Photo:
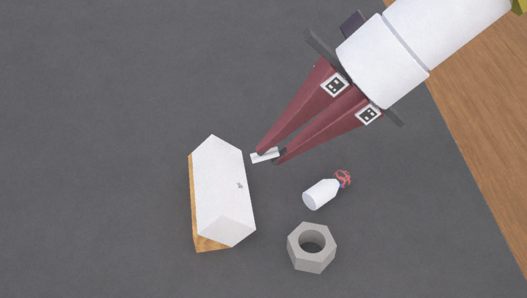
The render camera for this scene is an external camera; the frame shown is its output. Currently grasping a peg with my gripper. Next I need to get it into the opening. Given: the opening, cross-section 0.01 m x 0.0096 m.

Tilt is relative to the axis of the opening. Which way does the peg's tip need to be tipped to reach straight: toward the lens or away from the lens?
Away from the lens, by 25.4°.
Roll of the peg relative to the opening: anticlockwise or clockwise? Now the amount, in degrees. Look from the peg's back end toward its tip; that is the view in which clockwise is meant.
Hard to tell from this view: somewhere between 38.0 degrees clockwise and 8.0 degrees anticlockwise. I'd look again from closer, or from another side.
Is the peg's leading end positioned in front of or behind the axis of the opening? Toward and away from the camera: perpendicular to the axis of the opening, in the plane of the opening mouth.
Behind
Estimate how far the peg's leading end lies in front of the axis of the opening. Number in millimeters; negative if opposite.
-10
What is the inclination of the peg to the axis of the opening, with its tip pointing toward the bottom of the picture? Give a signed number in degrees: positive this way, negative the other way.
-23.9
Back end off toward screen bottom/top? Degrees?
Toward screen bottom, 23.9°
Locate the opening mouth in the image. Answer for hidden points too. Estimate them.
(240, 185)
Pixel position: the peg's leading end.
(251, 158)
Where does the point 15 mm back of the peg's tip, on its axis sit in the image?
(266, 154)
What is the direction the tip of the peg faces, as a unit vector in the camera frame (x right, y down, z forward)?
[-0.96, 0.27, 0.00]
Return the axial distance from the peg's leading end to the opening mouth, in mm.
23 mm
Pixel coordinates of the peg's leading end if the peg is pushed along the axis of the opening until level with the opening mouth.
(235, 172)
